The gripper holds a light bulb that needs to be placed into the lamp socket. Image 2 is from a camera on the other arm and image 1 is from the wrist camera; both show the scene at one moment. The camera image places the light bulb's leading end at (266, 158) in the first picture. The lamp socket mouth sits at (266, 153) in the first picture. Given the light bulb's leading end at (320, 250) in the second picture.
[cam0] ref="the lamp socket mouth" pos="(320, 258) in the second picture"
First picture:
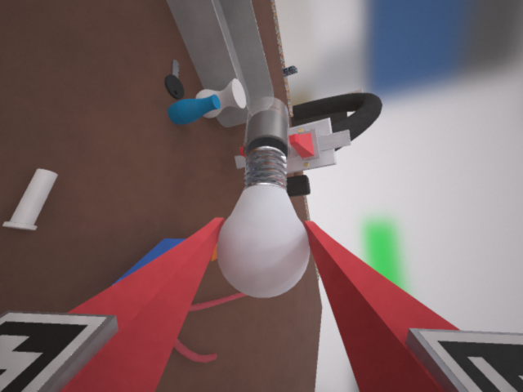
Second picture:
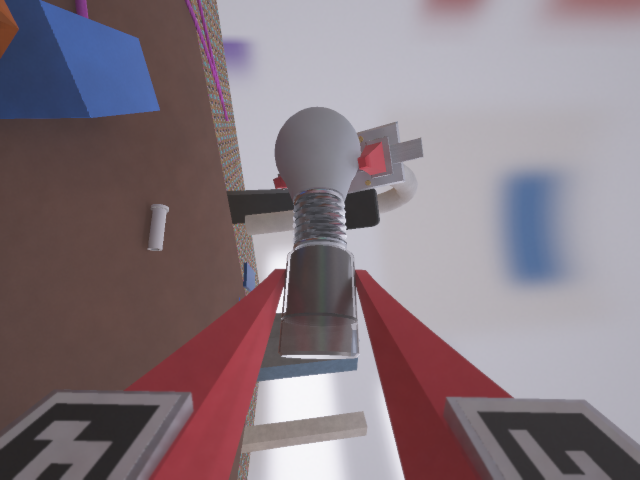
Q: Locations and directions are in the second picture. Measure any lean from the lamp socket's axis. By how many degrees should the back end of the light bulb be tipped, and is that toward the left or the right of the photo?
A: 2°, toward the right.

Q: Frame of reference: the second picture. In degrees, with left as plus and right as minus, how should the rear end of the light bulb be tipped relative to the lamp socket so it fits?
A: -2°

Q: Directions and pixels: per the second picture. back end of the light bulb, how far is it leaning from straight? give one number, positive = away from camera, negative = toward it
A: -7°

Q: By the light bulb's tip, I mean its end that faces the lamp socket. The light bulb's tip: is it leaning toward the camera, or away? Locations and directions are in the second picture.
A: away
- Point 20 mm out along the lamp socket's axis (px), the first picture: (265, 178)
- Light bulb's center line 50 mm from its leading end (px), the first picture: (263, 236)
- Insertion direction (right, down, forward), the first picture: [0.04, -0.84, 0.54]
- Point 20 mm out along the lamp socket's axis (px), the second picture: (321, 221)
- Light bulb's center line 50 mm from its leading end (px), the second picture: (317, 162)
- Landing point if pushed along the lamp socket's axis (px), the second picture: (319, 258)
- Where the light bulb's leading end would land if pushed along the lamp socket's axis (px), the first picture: (266, 153)
